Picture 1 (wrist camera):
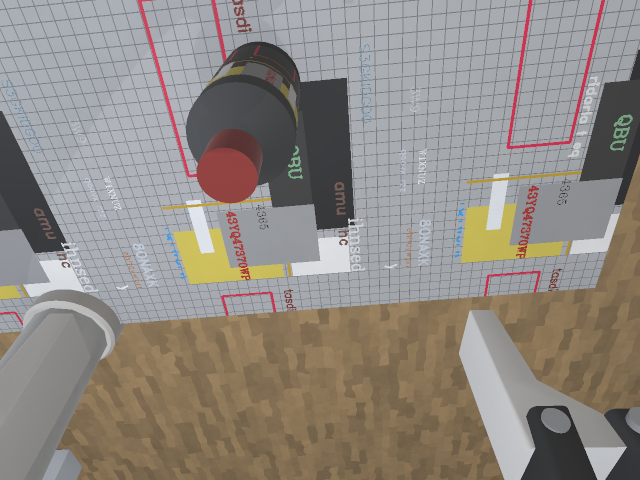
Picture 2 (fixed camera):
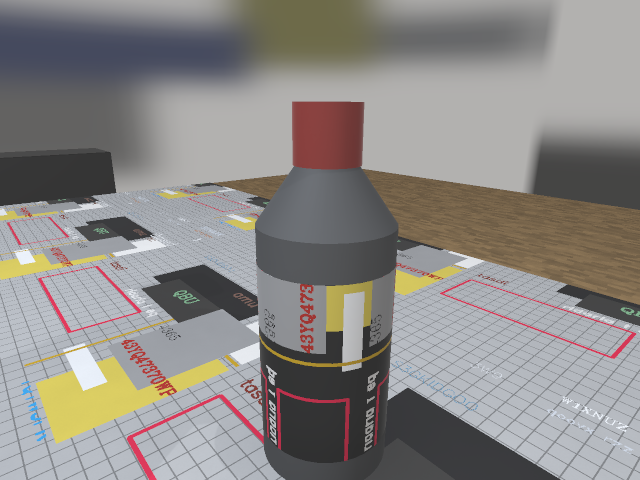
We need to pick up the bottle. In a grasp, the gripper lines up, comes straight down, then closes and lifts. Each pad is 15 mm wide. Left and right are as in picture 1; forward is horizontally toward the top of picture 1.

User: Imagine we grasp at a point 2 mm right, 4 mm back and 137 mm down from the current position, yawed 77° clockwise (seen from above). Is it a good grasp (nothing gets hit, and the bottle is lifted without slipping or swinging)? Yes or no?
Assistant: No
